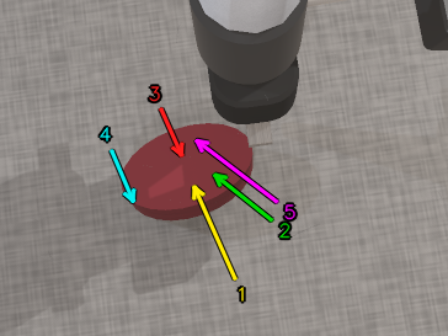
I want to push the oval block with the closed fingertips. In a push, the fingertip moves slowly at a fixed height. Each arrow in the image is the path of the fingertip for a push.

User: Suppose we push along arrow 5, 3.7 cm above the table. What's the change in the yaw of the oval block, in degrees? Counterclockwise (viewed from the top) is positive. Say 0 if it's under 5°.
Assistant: 36

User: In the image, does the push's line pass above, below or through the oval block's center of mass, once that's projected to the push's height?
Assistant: Above it

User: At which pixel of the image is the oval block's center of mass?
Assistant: (189, 173)

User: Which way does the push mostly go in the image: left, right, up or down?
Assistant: left

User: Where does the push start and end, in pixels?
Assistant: From (276, 201) to (196, 140)
